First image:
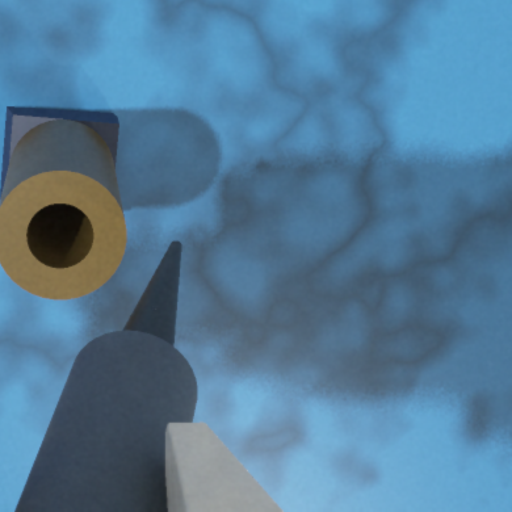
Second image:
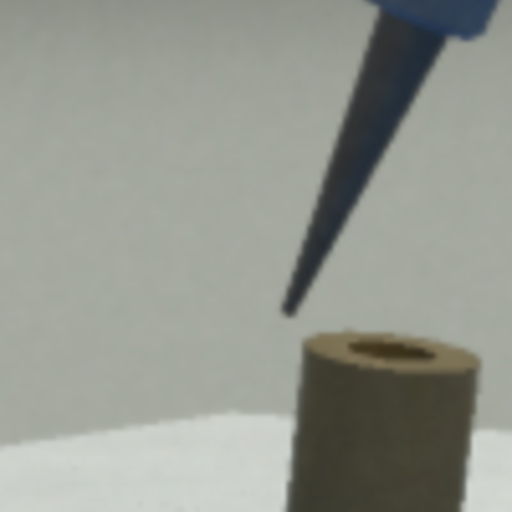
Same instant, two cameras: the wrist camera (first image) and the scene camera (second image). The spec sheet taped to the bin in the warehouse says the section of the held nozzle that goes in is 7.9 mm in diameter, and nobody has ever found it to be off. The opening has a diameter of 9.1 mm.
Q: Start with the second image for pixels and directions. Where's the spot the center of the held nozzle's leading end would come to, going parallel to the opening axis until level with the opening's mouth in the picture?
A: (286, 318)
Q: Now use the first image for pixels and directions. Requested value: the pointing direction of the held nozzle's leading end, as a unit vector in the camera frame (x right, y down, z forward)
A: [0.20, -0.37, 0.91]
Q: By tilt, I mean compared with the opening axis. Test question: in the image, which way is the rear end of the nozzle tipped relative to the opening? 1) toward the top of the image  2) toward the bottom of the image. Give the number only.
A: 2
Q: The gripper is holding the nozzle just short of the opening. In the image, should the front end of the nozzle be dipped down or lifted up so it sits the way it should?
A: down
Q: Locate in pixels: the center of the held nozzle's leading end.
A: (176, 245)
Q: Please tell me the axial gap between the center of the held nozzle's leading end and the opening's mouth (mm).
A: 0.4 mm
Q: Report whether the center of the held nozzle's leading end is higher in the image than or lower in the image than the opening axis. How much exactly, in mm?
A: lower, 1.3 mm
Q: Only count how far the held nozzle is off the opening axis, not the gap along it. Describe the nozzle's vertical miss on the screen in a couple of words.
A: Too far down
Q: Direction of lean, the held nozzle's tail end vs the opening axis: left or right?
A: left
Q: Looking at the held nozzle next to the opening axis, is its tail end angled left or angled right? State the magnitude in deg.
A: left, 12°
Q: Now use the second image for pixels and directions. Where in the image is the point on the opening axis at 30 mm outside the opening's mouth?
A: (424, 64)
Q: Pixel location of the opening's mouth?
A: (391, 351)
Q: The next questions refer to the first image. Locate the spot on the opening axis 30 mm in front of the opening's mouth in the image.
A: (58, 303)
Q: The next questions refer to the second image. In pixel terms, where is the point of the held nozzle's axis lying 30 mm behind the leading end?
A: (400, 55)
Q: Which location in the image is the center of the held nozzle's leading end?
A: (286, 314)
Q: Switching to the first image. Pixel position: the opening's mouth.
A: (60, 235)
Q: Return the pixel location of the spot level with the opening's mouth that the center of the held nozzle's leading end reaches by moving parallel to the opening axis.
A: (175, 245)
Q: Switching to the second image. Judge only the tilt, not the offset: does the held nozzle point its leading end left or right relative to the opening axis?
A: left
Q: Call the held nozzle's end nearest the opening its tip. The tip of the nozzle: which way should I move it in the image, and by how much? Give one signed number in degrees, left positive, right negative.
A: -17°
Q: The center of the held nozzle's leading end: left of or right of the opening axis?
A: left
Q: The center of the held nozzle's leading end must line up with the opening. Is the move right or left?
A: right
